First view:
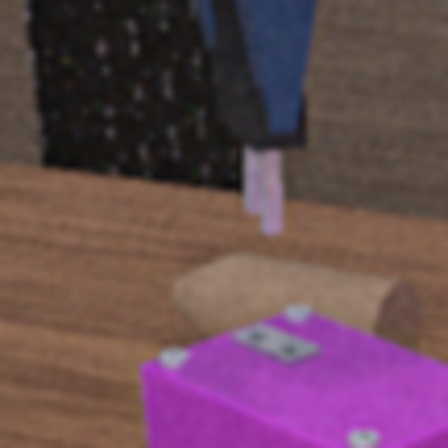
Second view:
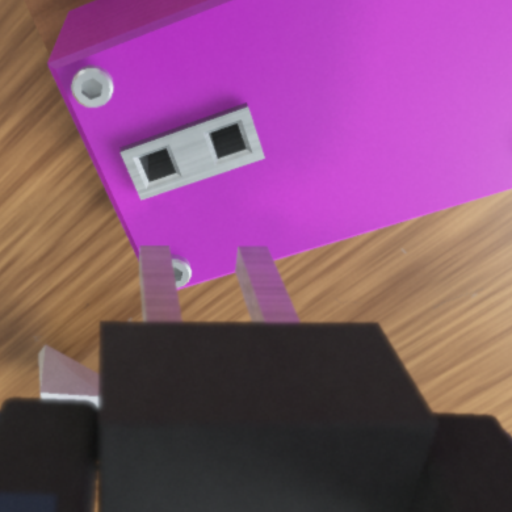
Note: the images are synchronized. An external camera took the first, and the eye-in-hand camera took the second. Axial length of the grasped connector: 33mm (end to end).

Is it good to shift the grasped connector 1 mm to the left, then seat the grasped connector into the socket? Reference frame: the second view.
No. That move goes the wrong way. Tilt the grasped connector's rear end 3° to the left, pivoting on its tip. Turn it 23° anticlockwise, as seen from its rear end. Move the grasped connector 1 mm to the right. Then guide it straight in.
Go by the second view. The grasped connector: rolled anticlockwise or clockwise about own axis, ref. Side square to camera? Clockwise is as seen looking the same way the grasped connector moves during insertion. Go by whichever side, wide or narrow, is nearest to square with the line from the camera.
clockwise
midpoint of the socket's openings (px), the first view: [275, 341]
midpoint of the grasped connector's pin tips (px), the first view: [263, 220]
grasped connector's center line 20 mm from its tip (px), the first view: [262, 135]
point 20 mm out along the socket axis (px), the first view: [269, 259]
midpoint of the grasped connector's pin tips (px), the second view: [202, 258]
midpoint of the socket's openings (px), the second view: [192, 155]
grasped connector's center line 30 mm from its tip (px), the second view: [251, 452]
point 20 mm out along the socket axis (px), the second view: [203, 217]
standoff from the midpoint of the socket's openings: 29 mm
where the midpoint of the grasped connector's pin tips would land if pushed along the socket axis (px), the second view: [187, 158]
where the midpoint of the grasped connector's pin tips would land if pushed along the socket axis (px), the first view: [272, 340]
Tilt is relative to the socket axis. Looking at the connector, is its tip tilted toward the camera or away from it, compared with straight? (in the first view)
away
